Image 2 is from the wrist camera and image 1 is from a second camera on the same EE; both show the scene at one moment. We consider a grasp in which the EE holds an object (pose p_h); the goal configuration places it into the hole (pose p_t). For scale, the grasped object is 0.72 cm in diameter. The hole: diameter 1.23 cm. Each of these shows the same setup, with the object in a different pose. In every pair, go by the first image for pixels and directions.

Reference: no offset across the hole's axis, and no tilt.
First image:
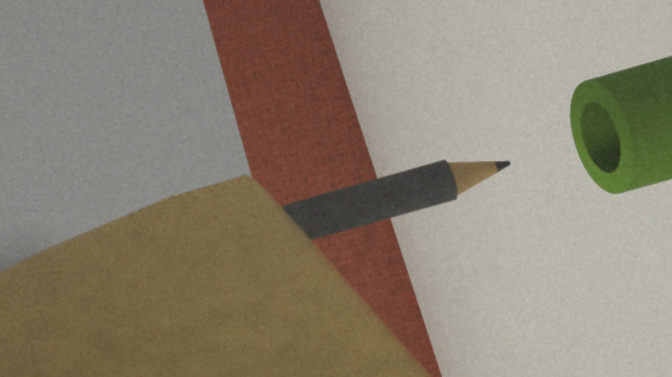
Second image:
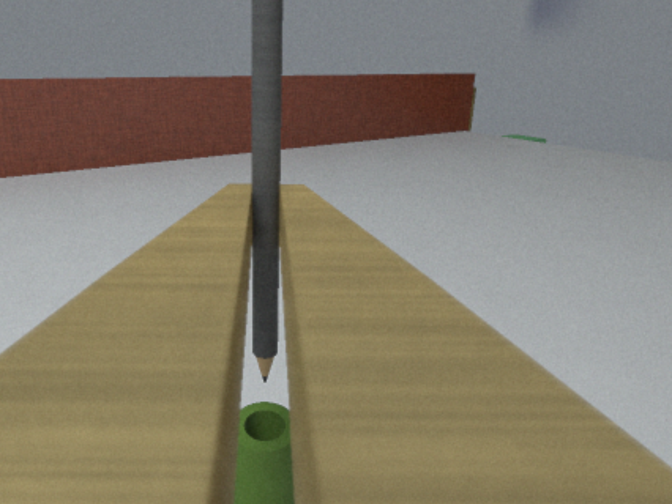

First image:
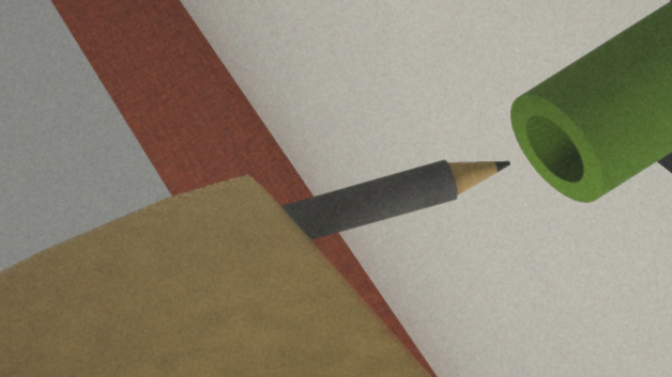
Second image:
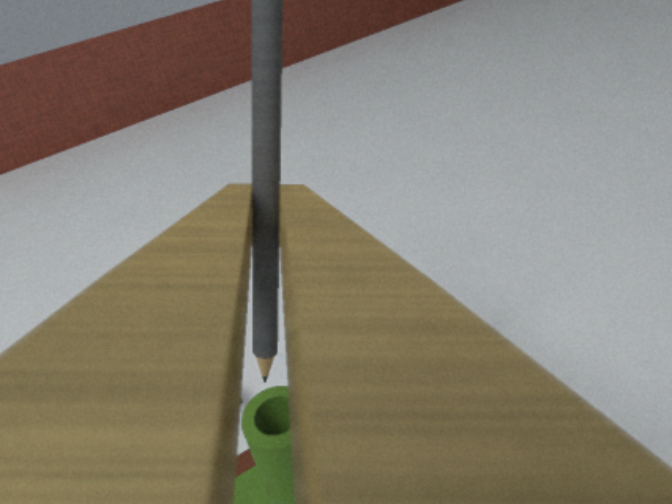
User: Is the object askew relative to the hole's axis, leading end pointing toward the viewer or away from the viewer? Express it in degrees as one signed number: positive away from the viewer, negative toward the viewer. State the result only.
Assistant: -3
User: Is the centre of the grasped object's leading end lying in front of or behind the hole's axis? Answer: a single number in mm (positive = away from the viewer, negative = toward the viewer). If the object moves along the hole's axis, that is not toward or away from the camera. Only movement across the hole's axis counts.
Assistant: +9.3
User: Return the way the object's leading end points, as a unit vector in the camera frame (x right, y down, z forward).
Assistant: [0.96, -0.27, -0.08]
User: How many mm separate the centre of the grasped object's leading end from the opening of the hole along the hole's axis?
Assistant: 3.0 mm
